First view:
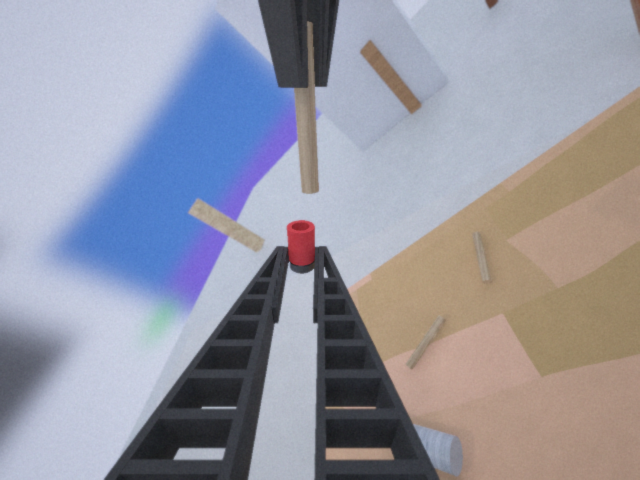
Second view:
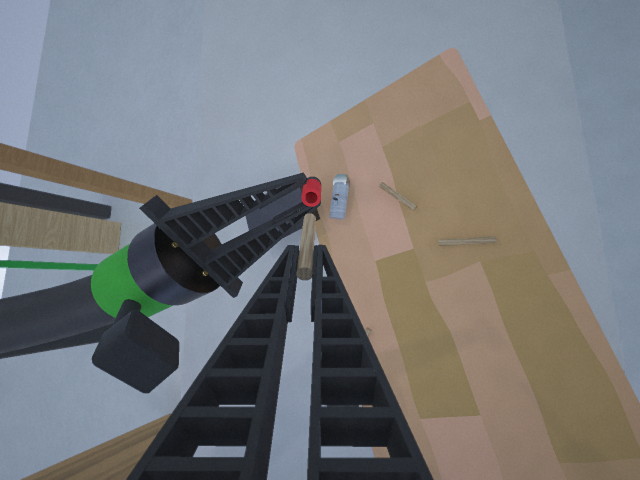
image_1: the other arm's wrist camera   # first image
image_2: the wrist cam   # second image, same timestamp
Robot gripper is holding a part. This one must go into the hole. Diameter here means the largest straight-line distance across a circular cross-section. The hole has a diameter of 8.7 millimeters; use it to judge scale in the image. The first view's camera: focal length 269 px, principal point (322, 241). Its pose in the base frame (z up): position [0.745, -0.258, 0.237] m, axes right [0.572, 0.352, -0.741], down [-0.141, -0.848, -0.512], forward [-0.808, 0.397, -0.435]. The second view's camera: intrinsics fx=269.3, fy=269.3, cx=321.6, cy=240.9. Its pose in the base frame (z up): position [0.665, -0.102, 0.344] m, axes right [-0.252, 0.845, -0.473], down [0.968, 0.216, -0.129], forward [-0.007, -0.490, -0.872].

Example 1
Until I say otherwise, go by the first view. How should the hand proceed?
Shift the part 4.9 mm to the left and 3.5 mm further from the camera. Then slide it straight in.
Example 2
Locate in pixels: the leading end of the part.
(310, 191)
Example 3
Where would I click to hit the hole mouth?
(300, 226)
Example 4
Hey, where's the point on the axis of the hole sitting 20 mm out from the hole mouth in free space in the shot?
(298, 186)
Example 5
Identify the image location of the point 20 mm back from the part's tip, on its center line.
(307, 142)
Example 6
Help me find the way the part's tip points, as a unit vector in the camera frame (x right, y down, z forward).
[0.03, 0.87, 0.49]
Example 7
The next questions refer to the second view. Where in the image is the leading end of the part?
(309, 218)
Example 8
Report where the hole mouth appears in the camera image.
(311, 197)
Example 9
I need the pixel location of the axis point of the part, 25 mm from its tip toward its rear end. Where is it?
(307, 238)
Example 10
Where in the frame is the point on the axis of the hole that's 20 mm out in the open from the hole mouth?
(309, 211)
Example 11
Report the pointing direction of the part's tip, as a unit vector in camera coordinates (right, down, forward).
[0.00, -0.51, 0.86]
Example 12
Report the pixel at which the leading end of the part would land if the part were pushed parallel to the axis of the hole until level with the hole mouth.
(311, 205)
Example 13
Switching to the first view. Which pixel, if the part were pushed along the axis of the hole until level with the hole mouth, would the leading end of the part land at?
(311, 229)
